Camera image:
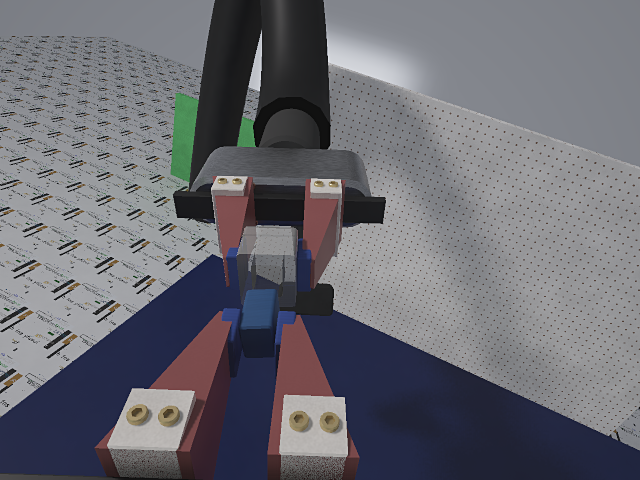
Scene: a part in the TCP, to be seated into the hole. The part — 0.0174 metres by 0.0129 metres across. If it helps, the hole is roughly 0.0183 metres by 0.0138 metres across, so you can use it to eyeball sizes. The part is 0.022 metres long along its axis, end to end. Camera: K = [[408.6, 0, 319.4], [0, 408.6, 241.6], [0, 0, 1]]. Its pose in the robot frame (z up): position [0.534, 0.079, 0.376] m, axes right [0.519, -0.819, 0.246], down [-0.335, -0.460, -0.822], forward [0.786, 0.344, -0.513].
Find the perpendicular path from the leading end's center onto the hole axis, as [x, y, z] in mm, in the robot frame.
[-0.3, 0.3, 1.9]
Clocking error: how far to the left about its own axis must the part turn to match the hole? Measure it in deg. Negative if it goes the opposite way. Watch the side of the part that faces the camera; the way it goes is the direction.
-5
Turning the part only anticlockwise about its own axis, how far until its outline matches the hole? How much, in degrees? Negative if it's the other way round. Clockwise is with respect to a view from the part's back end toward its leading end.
-5
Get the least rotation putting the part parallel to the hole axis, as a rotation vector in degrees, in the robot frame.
[0, 0, 0]
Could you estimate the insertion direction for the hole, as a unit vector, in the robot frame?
[0.84, 0.54, 0.03]
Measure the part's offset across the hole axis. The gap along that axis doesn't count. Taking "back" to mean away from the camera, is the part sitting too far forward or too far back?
too far back
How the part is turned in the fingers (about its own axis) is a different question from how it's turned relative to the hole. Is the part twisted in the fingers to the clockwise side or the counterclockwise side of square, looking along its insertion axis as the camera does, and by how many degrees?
the counterclockwise side, 7 degrees
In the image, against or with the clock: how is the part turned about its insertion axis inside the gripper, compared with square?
against the clock
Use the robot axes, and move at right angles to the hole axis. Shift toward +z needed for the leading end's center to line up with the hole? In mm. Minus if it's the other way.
1.9
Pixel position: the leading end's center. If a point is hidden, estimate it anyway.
[264, 303]
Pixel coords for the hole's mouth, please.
[267, 281]
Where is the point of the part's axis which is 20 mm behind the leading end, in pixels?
[258, 339]
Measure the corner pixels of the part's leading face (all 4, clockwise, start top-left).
[248, 290], [275, 289], [279, 316], [253, 317]
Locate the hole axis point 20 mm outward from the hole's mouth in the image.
[262, 313]
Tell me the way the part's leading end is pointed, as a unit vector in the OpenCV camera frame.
[0.00, -0.56, 0.83]
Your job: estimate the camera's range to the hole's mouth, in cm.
18.6 cm
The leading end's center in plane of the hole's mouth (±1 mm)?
No
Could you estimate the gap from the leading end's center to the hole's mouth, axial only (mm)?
12.5 mm
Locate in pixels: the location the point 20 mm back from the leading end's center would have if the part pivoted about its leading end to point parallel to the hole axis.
[258, 339]
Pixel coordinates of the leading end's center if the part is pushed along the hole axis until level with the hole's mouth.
[267, 285]
